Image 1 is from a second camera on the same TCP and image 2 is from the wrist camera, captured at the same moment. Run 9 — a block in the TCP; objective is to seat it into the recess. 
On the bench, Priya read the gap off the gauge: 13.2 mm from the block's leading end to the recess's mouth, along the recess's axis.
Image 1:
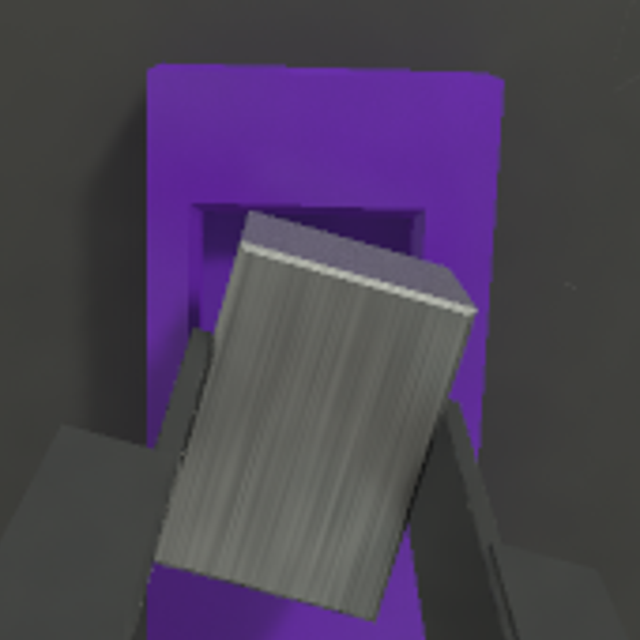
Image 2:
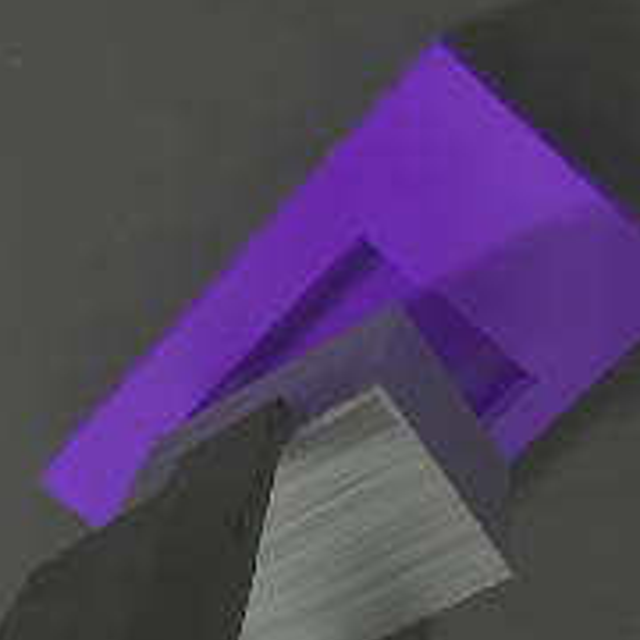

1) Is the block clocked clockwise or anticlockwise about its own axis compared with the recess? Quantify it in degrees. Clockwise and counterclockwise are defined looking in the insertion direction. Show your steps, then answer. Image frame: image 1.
Across its leading end, its midline runs from [215, 348] to [399, 400]
Matched to the recess, that would run from [211, 371] to [403, 377]
So it's rolled about 15° clockwise
Answer: Clockwise, 15°
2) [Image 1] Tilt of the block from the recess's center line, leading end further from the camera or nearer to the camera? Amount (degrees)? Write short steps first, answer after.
If it were straight, the block would be seen about 20° from end-on
It's seen about 17° from end-on
Its rear end leans 20 - 17 = 3° nearer to the camera, so its leading end points further from the camera
Answer: Further, 3°
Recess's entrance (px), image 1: [302, 358]
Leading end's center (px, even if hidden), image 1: [307, 374]
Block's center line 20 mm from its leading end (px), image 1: [308, 409]
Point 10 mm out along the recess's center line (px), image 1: [302, 376]
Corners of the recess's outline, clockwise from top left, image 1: [199, 213], [414, 219], [400, 495], [196, 489]
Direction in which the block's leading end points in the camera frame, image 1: [-0.01, -0.16, 0.99]
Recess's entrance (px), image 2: [346, 411]
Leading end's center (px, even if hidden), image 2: [332, 446]
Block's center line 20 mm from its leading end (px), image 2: [315, 508]
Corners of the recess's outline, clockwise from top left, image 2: [366, 243], [523, 381], [329, 565], [176, 441]
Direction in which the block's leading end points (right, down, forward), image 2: [0.08, -0.30, 0.95]
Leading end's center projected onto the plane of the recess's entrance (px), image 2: [338, 414]
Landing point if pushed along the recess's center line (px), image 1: [307, 351]
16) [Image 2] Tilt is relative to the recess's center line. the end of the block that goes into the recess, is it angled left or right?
right
